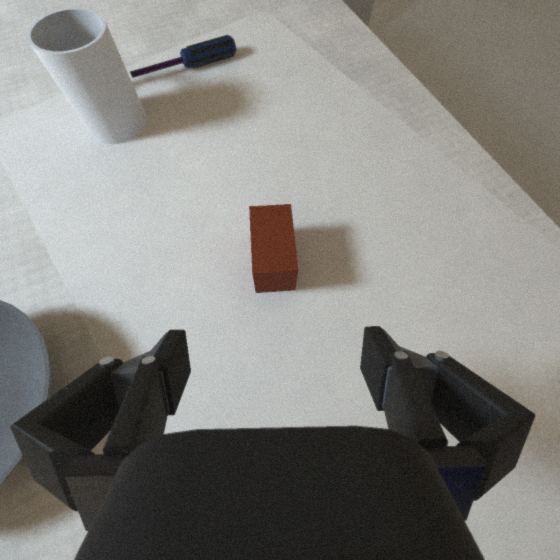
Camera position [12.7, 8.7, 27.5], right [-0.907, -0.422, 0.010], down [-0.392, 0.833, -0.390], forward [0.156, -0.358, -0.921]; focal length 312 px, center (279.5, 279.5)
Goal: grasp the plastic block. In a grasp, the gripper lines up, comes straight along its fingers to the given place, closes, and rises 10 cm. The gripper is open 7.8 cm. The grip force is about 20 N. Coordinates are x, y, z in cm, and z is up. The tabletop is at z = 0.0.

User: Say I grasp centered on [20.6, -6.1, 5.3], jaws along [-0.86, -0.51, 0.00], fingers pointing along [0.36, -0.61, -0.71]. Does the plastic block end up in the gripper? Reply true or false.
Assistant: false
